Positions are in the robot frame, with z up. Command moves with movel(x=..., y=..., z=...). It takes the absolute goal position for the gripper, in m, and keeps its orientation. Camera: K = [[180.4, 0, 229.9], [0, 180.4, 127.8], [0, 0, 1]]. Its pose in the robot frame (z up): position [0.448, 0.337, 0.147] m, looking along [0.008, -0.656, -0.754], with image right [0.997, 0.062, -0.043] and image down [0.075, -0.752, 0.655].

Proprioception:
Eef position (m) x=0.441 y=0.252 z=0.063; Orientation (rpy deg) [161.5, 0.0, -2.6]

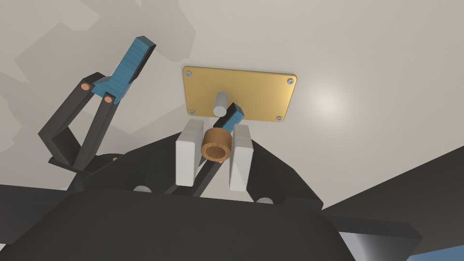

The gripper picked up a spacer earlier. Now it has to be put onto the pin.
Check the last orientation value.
[161.5, 0.0, -2.6]

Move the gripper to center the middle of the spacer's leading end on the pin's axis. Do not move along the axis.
movel(x=0.439, y=0.251, z=0.063)

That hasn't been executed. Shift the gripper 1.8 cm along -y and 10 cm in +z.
movel(x=0.441, y=0.234, z=0.163)
